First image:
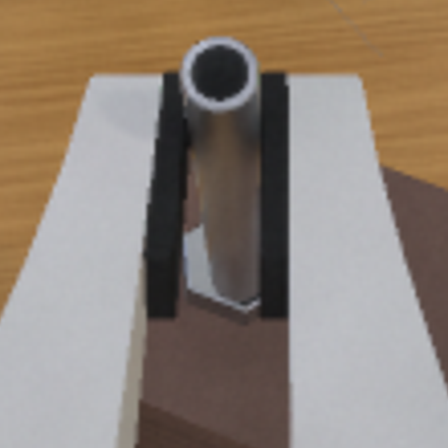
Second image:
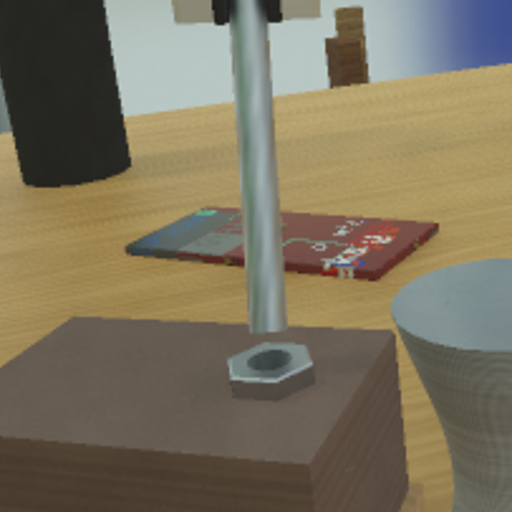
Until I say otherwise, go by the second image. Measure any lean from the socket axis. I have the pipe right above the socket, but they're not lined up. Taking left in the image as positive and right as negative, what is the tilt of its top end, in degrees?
-4°
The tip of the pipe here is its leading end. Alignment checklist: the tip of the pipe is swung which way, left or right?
left
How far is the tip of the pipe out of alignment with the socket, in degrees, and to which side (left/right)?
4 degrees, left
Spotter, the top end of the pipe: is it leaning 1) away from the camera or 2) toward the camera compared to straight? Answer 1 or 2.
1
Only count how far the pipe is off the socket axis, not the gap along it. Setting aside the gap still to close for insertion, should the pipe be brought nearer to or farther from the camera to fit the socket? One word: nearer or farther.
nearer
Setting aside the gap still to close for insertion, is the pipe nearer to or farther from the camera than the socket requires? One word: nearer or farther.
farther
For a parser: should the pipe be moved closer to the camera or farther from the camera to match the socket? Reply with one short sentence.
It should be moved closer to the camera.
